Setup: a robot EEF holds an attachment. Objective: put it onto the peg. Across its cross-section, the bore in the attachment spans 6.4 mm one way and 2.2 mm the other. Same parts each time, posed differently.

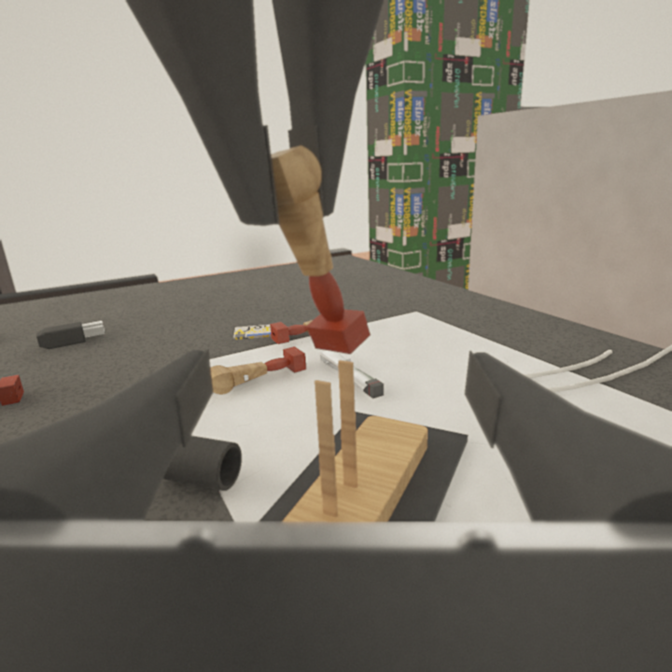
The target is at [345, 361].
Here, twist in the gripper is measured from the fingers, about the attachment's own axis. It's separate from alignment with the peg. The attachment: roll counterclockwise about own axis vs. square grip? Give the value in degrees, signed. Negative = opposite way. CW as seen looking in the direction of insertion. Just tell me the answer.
8.4

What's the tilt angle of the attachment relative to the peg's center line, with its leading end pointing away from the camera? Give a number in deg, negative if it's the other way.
8.2

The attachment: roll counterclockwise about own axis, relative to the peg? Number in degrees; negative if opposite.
-13.7

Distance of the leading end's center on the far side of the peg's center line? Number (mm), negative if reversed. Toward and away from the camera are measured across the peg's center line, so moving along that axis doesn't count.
-1.9

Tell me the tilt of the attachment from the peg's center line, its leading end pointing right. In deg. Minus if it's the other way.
14.7
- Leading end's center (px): [342, 342]
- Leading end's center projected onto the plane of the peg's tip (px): [343, 364]

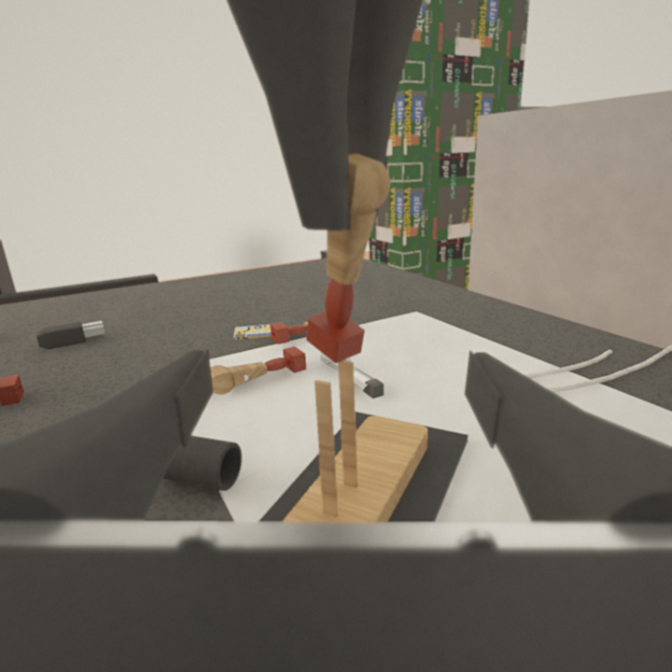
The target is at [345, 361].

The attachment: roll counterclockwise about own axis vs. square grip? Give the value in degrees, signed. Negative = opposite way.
-21.8

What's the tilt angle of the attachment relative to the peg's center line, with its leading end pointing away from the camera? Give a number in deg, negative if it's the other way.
12.7

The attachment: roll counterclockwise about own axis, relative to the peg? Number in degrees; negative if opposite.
-22.7

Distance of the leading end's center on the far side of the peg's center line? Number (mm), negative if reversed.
1.2

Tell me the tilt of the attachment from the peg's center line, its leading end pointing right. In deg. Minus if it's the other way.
-8.3
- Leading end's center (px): [333, 346]
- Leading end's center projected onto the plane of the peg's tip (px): [334, 360]

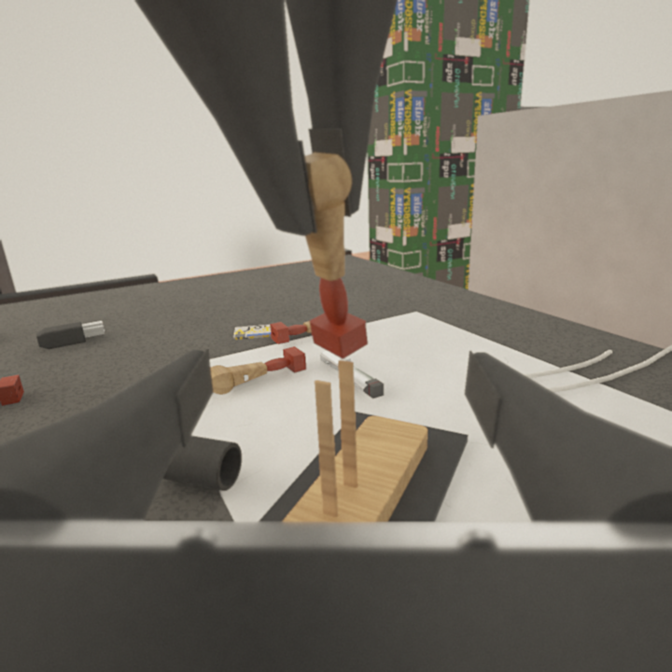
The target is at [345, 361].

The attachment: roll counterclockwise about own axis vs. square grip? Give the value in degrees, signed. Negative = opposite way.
-5.6

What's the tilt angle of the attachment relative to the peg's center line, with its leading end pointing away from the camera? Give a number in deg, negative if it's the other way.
10.9

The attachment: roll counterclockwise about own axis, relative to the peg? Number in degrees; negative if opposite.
-23.8

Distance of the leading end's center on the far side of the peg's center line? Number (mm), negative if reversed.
3.1

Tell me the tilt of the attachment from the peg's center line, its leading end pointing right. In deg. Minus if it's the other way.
5.0
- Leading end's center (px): [340, 343]
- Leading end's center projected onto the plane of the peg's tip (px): [341, 358]

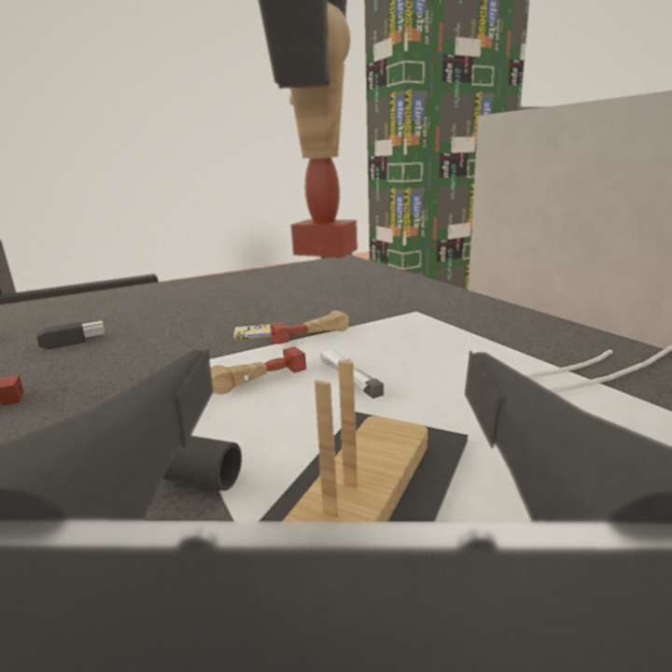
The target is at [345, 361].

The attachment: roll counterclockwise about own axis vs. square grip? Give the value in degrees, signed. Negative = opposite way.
-14.9

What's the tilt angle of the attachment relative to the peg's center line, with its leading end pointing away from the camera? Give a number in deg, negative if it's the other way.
0.5

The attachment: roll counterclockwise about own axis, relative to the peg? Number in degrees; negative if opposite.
1.8

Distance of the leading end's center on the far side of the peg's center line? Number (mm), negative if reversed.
-8.5

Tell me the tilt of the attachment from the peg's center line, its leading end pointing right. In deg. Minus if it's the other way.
0.2
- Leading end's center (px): [325, 252]
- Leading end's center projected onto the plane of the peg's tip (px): [331, 372]

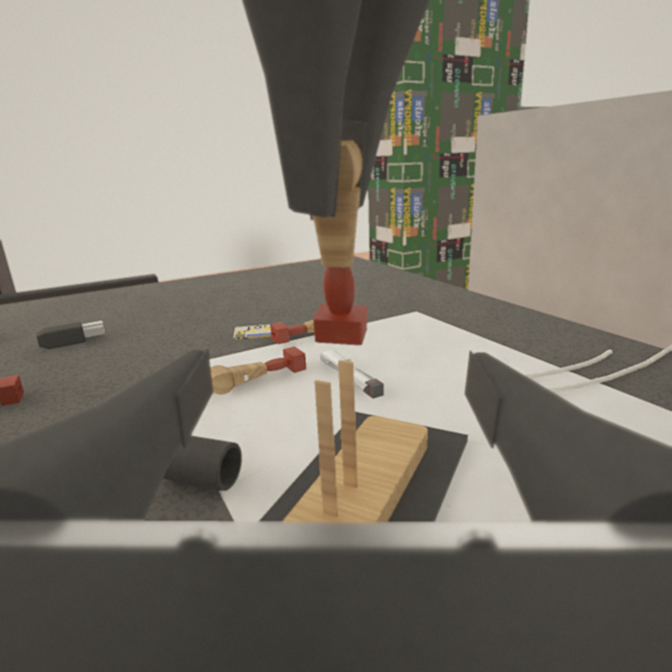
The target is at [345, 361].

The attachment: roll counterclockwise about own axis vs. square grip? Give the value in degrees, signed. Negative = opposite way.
14.2

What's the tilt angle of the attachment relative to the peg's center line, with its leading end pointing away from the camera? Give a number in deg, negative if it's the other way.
8.7

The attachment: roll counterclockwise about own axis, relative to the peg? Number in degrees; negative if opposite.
14.0

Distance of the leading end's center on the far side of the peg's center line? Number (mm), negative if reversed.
3.1

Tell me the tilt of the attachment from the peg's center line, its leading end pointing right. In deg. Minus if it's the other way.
0.5
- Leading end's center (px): [341, 336]
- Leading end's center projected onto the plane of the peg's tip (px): [342, 358]

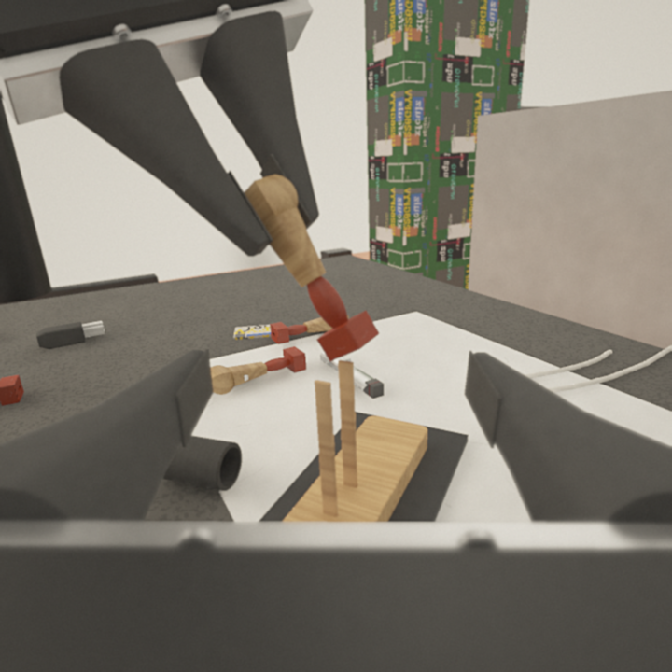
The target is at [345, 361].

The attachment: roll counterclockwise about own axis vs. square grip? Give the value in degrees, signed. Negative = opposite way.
15.7

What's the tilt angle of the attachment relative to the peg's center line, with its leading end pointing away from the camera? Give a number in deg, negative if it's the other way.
-14.2

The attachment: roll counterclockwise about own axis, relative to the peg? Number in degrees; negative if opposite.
-13.3

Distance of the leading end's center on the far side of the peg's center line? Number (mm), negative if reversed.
-1.6

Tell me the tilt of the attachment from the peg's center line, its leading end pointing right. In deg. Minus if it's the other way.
28.8
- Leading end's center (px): [354, 348]
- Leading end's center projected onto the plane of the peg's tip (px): [355, 363]
